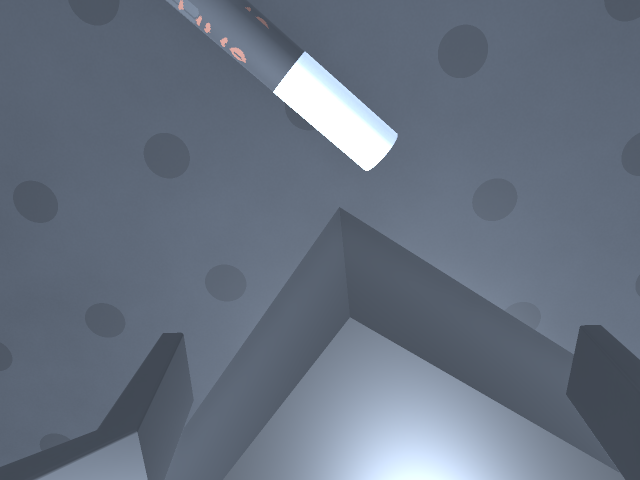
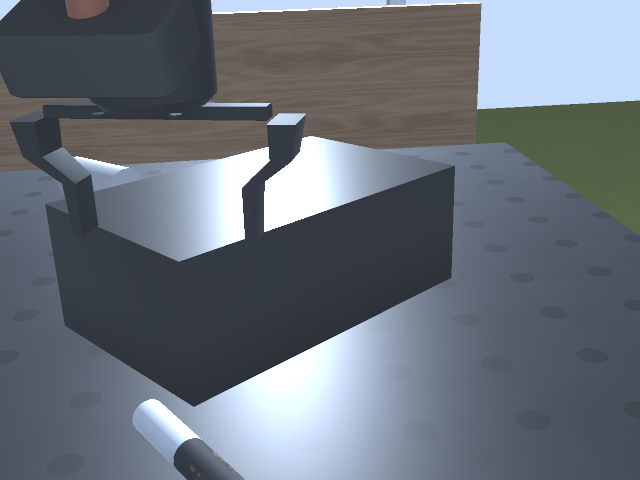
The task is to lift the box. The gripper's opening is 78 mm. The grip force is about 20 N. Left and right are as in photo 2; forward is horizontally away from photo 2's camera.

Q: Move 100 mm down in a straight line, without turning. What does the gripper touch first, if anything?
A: The box
